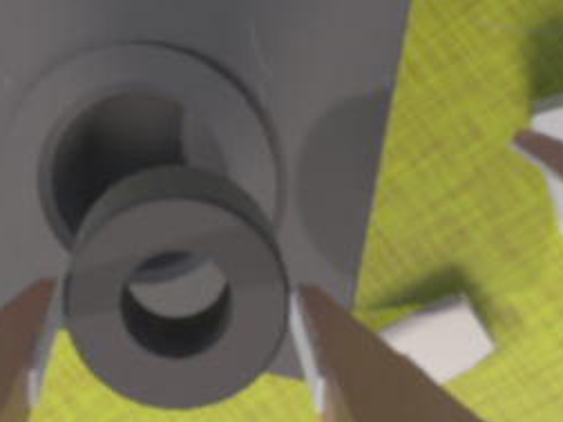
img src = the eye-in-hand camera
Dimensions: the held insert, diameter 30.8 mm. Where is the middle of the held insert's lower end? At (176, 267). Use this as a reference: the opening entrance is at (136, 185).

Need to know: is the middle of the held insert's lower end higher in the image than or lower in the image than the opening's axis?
Lower

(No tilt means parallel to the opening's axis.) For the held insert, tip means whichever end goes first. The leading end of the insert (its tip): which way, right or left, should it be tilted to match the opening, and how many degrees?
Right, 11°

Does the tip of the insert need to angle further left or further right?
Further right
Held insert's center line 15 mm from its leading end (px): (176, 296)
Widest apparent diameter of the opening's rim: 184 px
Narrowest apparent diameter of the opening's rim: 174 px
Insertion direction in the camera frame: [0.24, -0.26, 0.94]
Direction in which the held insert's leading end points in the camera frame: [0.04, -0.24, 0.97]
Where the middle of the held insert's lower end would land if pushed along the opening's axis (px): (208, 223)
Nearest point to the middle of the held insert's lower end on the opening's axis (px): (95, 224)
